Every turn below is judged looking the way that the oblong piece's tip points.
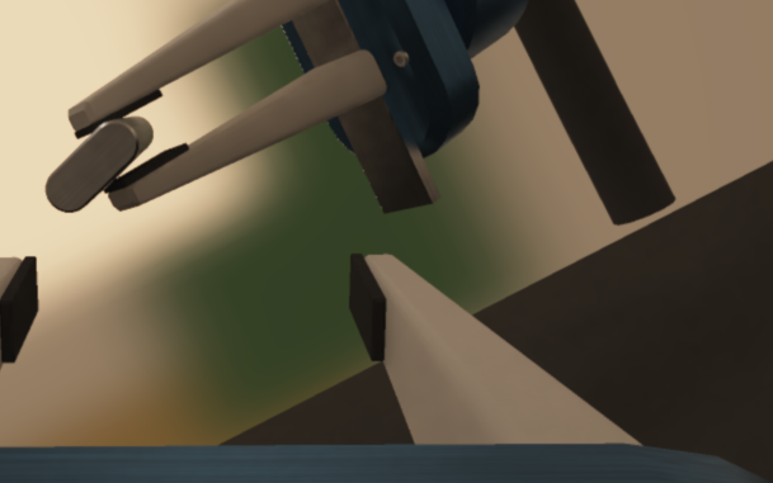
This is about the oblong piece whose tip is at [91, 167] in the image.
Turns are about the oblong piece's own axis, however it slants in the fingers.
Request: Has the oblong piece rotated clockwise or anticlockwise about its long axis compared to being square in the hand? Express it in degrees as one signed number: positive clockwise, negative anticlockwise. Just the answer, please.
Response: +18.0
